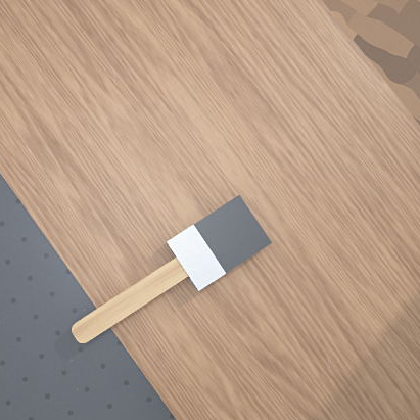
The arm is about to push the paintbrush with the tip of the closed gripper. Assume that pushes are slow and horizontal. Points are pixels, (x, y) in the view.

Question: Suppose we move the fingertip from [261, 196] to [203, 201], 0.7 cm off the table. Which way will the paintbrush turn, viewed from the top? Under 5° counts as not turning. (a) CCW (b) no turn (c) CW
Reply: a
